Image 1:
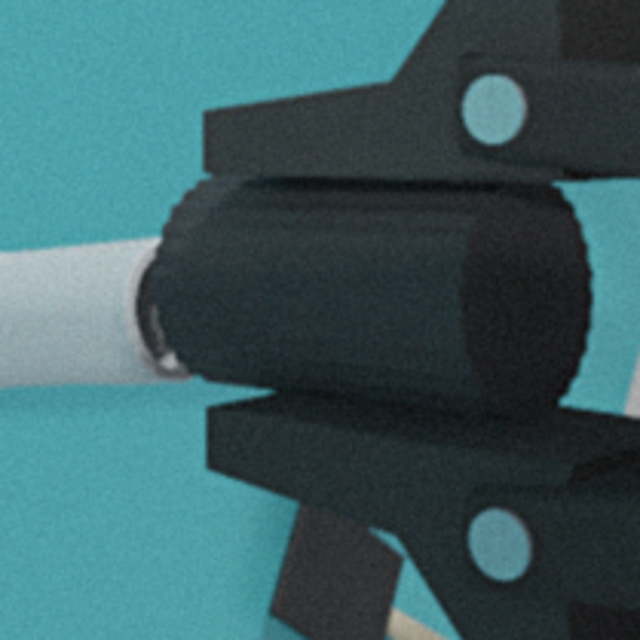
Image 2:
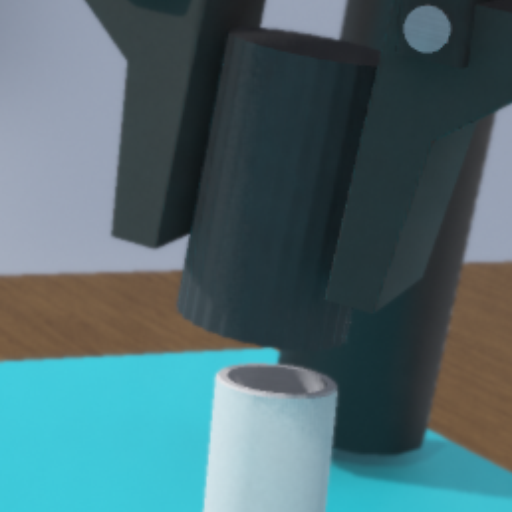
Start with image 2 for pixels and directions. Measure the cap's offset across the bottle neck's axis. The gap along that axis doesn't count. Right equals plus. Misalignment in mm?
-2.3 mm
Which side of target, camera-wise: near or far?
Far.
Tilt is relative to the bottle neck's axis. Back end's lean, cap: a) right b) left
a
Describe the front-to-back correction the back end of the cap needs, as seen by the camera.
Leaning away from the camera
